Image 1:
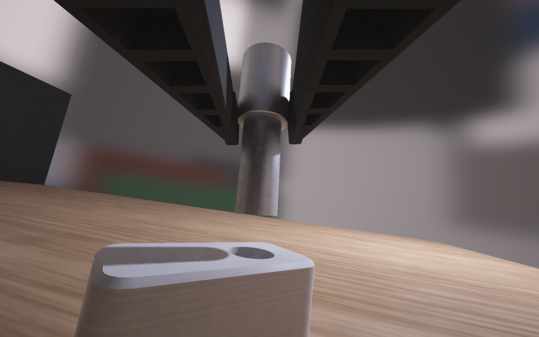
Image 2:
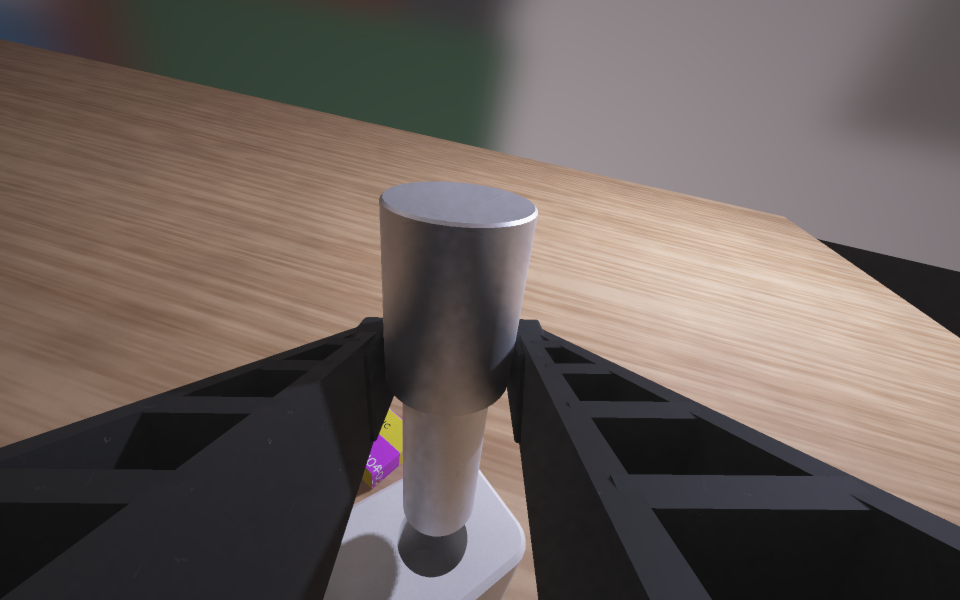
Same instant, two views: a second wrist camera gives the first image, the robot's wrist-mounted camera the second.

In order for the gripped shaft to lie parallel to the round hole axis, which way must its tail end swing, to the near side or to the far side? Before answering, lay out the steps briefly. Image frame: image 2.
Tip at (438, 499)
50 mm back along its center line: (448, 358)
If it were straight, that would be at (463, 369)
The difference has a component of 8.6 px to the far side
At about 3.22 px/mm, that's 8.6 / 3.22 = 2.7 mm
Its tail end leans asin(2.7 / 50) = 3° that way, so its tip points to the near side
Answer: near side
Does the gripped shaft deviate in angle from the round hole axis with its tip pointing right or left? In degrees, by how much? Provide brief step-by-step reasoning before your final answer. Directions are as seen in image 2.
Tip at (438, 499)
50 mm back along its center line: (448, 358)
If it were straight, that would be at (463, 369)
The difference has a component of 17.0 px left
At about 4.7 px/mm, that's 17.0 / 4.7 = 3.6 mm
Its tail end leans asin(3.6 / 50) = 4° that way, so its tip points right
Answer: 4° right
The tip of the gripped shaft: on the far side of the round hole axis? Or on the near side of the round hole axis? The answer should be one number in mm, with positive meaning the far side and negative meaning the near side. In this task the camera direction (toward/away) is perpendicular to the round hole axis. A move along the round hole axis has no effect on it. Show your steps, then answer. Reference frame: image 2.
Image 2: tip at (438, 499), round hole at (432, 536)
Image 1: tip at (256, 214), round hole at (251, 252)
Let g be the gap along the axis, d the offset away from image 2's camera, and s the offset to the right in image 2
s ≈ -0.3 mm
In image 2 it looks 8.8 mm out along the axis: 0.42 g + 0.91 d = 8.8
In image 1 it looks 16.5 mm out along the axis: 0.98 g + 0.22 d - 0.03 s = 16.5
Solving: g = 16.4 mm, d = 2.1 mm
Answer: 2.1
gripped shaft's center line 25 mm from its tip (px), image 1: (259, 163)
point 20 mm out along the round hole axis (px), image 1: (257, 207)
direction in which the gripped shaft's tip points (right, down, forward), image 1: [-0.06, 0.97, -0.22]
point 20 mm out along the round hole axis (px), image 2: (439, 500)
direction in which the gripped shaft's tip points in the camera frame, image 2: [-0.10, 0.87, 0.49]
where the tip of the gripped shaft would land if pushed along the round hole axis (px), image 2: (433, 529)
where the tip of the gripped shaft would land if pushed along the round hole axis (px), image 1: (251, 251)
